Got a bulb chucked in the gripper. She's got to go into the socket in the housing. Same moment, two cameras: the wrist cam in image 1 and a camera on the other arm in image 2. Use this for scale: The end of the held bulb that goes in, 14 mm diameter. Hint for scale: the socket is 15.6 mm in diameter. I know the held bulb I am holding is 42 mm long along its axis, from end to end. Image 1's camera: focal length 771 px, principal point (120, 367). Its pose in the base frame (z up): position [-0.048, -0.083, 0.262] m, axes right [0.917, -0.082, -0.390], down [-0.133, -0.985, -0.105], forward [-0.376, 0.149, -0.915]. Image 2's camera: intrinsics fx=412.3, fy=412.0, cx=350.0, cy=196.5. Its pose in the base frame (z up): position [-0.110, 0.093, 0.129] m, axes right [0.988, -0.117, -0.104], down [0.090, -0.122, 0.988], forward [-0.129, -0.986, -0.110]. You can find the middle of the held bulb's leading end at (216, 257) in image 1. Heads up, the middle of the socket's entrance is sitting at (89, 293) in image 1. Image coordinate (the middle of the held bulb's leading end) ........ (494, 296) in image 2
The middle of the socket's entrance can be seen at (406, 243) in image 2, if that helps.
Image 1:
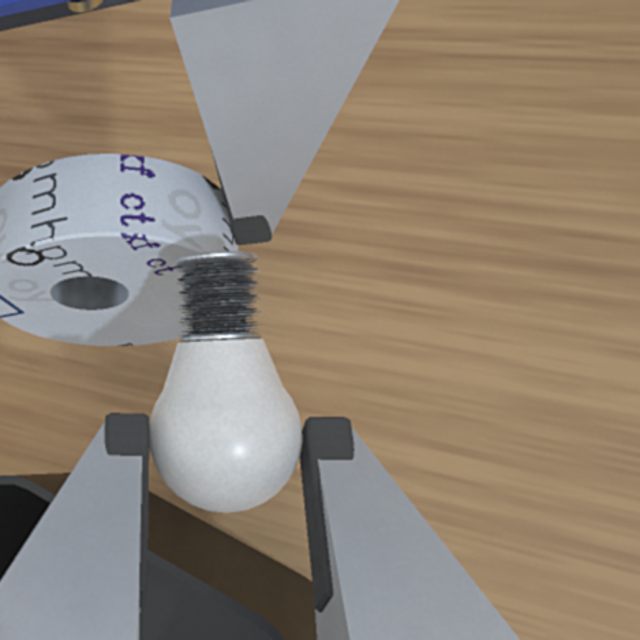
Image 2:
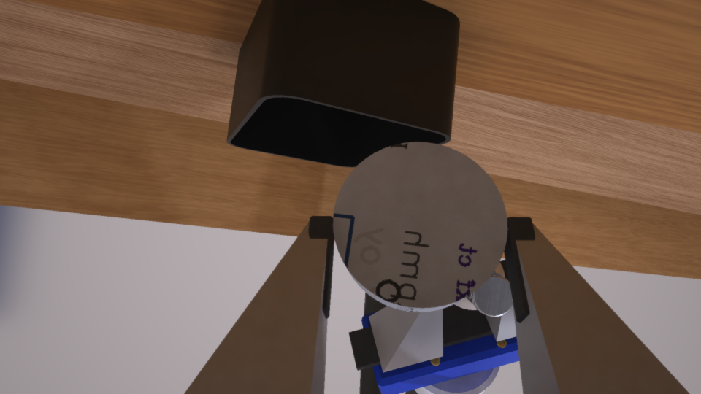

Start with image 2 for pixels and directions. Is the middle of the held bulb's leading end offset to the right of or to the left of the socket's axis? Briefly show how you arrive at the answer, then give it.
Leading end at (494, 296), socket at (406, 243)
Gap along the axis ≈ 4.6 mm
Pushed straight in, it lands at (497, 294)
Its miss has a component of 87.5 px to the right
Scale that way ≈ 3.15 px/mm
Offset = 87.5 / 3.15 = 27.8 mm
Answer: Right

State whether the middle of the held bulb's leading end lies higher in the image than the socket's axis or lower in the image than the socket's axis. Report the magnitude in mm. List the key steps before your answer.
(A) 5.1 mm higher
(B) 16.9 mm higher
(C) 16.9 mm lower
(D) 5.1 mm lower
Leading end at (494, 296), socket at (406, 243)
Gap along the axis ≈ 4.6 mm
Pushed straight in, it lands at (497, 294)
Its miss has a component of 52.6 px toward the bottom of the picture
Scale that way ≈ 3.11 px/mm
Offset = 52.6 / 3.11 = 16.9 mm
Answer: C

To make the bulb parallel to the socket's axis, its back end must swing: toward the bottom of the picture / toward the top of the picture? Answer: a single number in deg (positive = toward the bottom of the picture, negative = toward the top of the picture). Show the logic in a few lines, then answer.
Leading end at (494, 296)
10 mm back along its center line: (485, 288)
If it were straight, that would be at (487, 299)
The difference has a component of 10.3 px toward the top of the picture
At about 2.96 px/mm, that's 10.3 / 2.96 = 3.5 mm
Its back end leans asin(3.5 / 10) = 20° that way, so its leading end points toward the bottom of the picture
Answer: 20

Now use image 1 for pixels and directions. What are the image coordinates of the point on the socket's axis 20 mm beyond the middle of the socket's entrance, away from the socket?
(87, 390)

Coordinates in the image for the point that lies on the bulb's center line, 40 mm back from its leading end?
(227, 497)

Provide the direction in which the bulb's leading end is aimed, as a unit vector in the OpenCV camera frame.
[-0.04, -1.00, -0.01]

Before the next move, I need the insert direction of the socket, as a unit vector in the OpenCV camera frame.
[0.00, -0.94, 0.34]

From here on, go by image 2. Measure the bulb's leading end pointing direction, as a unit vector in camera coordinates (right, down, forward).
[-0.04, 0.02, -1.00]

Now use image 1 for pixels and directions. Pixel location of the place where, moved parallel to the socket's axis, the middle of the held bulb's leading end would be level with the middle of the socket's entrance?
(215, 232)
